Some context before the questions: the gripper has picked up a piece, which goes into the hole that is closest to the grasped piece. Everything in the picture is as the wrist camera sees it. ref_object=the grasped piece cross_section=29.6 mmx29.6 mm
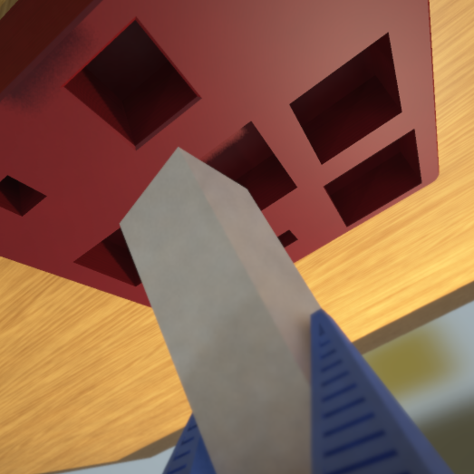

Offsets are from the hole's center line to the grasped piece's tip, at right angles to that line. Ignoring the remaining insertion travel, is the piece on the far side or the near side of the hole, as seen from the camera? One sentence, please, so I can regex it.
It is on the far side.

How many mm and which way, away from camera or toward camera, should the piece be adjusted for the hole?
8.2 mm toward the camera.

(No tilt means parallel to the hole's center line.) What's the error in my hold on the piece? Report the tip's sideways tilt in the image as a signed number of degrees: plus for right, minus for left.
-6°

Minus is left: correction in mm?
-4.1 mm

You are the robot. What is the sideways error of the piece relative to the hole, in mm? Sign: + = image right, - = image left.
+4.1 mm

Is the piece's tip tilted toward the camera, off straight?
No.

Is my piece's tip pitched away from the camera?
Yes.

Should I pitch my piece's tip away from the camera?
No.

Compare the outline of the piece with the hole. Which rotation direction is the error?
Counterclockwise

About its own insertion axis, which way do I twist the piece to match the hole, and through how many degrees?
Clockwise, through 11 degrees.

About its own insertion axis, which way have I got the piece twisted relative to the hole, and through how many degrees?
Counterclockwise, through 11 degrees.
